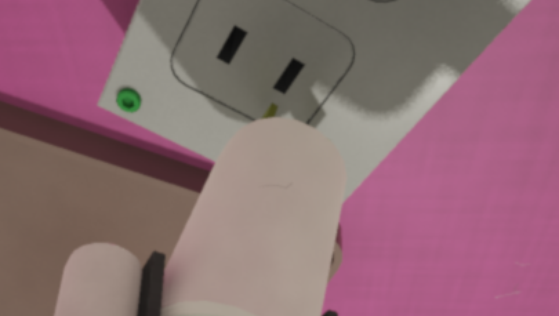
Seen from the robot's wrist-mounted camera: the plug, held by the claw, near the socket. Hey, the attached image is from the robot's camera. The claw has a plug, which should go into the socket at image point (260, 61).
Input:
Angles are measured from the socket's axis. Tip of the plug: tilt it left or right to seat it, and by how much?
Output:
Left by 8°
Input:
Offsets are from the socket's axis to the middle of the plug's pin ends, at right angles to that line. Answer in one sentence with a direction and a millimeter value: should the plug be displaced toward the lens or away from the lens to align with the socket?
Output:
It should be displaced 12.9 mm toward the lens.
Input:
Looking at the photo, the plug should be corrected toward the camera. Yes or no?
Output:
Yes
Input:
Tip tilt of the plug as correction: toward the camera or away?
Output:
As correction, the tip should be tilted 6° toward the camera.
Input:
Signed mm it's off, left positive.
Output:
-7.7 mm
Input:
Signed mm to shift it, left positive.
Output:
7.7 mm
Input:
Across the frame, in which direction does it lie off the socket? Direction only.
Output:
right
